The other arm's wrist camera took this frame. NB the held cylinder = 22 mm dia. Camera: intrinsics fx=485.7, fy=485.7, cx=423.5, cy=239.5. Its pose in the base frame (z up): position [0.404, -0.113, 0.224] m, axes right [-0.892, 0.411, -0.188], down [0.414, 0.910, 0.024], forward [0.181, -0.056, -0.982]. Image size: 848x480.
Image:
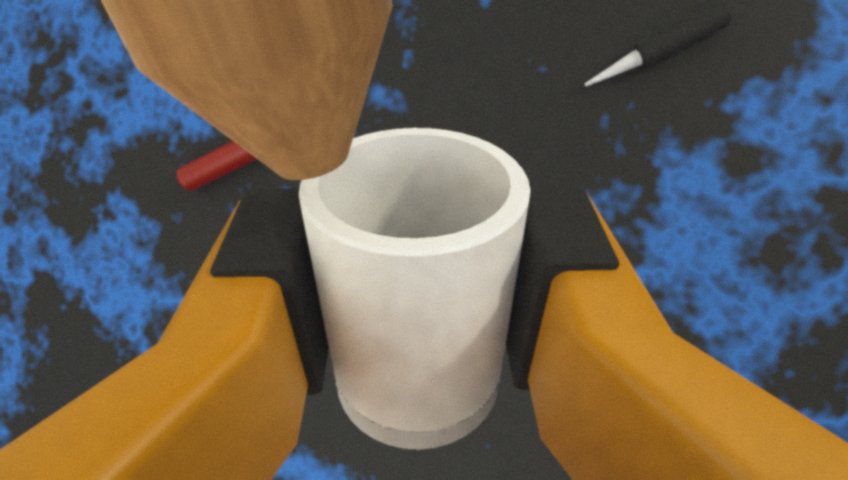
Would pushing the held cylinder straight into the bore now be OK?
Not yet. Tilt the held cylinder's tail end 9° to the right, pivoting on its tip. Shift the held cylinder 11 mm to the right and 3 mm further from the camera. Then guide it straight in.

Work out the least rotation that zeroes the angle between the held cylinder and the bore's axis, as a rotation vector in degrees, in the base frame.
[-1, -5, -7]

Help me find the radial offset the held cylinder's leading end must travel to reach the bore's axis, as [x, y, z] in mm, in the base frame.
[-9.8, 1.4, -5.5]
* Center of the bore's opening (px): x=414, y=178
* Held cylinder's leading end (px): x=312, y=160
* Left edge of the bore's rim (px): x=318, y=185
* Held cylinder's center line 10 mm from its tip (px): x=280, y=64
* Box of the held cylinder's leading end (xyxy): [277, 142, 348, 180]
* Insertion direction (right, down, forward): [0.00, 0.77, 0.63]
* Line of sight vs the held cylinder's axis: 64°
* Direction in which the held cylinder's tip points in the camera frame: [0.15, 0.77, 0.62]
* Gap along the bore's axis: 5 mm
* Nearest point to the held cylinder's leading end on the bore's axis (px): x=414, y=138
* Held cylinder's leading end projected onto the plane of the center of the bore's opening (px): x=319, y=201
